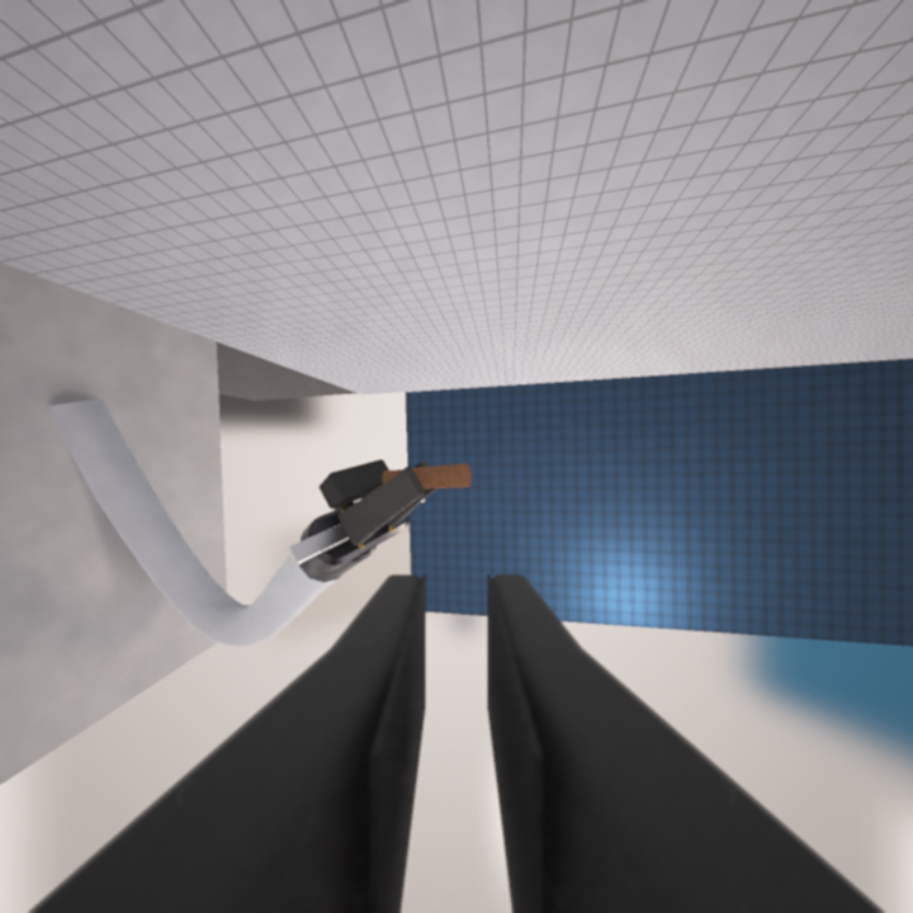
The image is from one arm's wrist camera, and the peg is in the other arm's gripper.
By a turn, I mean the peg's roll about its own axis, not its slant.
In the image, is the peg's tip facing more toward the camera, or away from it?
Toward

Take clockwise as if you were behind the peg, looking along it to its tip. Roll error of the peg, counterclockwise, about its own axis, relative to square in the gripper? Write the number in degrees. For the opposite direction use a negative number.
5
